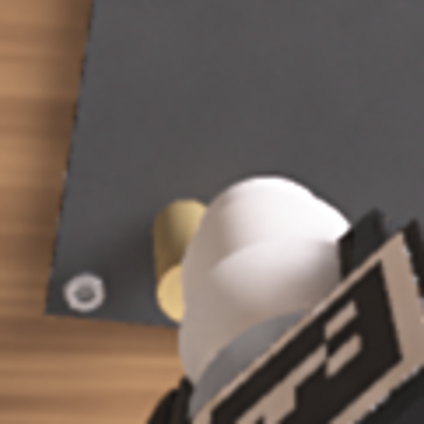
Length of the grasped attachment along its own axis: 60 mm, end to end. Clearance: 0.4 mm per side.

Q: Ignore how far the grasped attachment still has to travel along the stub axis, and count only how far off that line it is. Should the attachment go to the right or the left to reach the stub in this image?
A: The left

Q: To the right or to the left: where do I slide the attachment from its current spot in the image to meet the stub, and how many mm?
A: To the left, 11 mm

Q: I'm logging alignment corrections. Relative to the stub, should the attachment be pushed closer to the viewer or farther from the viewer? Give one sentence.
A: It should be pushed farther from the viewer.

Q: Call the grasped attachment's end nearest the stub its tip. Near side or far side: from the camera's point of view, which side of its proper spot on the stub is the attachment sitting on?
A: Near side

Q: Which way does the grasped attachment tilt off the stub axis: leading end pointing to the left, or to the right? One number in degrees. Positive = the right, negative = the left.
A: 0

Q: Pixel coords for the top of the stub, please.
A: (193, 292)

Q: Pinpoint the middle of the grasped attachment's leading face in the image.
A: (262, 239)

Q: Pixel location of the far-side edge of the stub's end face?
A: (199, 322)

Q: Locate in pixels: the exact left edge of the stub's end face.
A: (158, 299)

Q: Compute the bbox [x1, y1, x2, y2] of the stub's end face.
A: [158, 261, 227, 323]

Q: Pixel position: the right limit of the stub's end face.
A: (227, 285)

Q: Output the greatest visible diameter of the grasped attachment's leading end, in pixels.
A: 134

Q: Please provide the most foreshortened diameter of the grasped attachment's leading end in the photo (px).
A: 118

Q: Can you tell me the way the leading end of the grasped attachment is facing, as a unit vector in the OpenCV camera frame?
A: [-0.14, -0.32, 0.94]

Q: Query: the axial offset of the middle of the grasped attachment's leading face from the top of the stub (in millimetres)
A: 2

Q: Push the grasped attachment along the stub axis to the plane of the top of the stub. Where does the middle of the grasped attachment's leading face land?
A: (260, 233)

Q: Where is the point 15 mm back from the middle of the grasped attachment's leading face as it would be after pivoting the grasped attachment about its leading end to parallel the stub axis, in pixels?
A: (277, 296)

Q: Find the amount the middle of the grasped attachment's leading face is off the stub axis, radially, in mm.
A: 13
